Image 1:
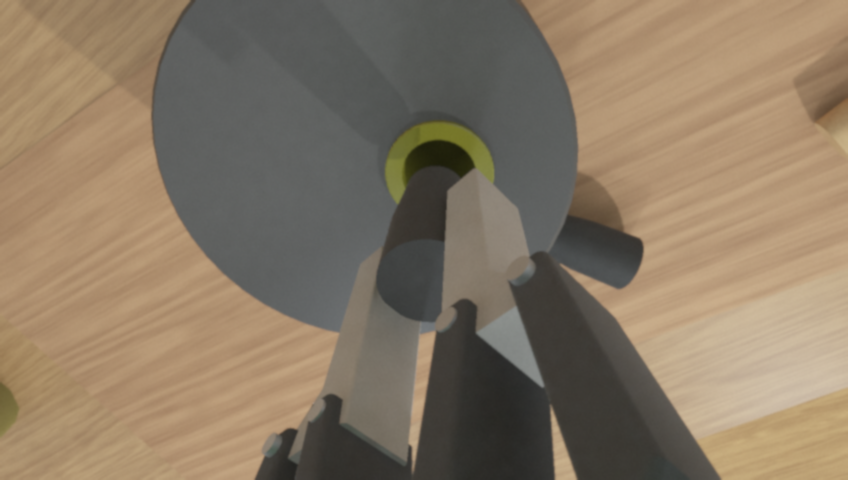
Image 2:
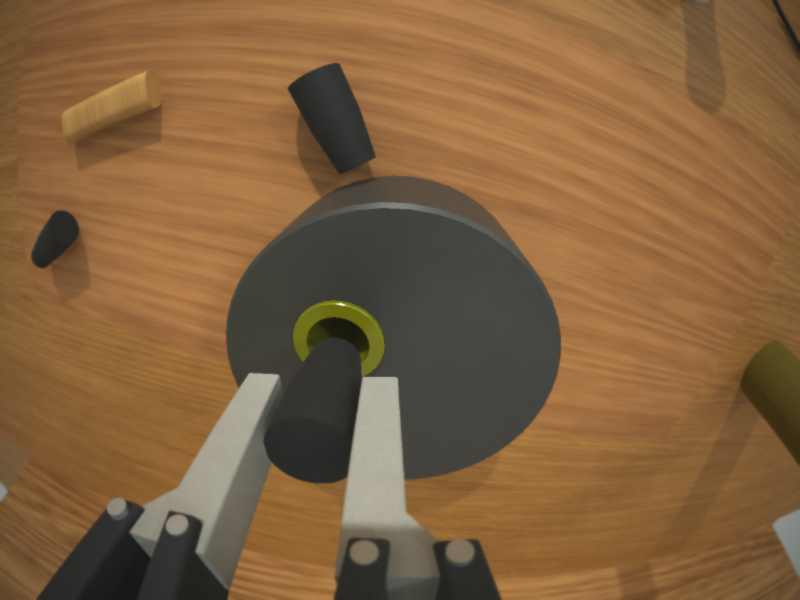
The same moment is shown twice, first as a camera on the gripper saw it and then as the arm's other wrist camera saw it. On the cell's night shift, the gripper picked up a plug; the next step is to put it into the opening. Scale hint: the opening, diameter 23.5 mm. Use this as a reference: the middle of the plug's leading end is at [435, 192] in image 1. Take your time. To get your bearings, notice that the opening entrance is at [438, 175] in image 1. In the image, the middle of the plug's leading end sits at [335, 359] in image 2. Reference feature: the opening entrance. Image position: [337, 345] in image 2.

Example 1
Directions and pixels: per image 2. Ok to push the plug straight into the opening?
Not yet. Tilt the plug's rear end 4 deg farther from the camera, pivoting on its tip. Shift the plug 0.9 mm left and 1.1 mm farther from the camera. Then push it straight in.
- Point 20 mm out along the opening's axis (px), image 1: [434, 203]
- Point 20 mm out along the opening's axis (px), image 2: [326, 379]
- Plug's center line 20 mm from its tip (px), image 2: [325, 395]
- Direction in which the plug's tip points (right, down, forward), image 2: [0.00, -0.40, 0.92]
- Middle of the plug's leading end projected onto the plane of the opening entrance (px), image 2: [340, 343]
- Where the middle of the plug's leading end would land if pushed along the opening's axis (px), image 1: [437, 179]
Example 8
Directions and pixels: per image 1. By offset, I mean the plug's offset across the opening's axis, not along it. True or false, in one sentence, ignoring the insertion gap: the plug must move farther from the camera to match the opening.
False, it must not move farther from the camera.
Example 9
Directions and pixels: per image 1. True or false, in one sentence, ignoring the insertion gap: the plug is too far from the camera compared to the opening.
True, it is too far from the camera.
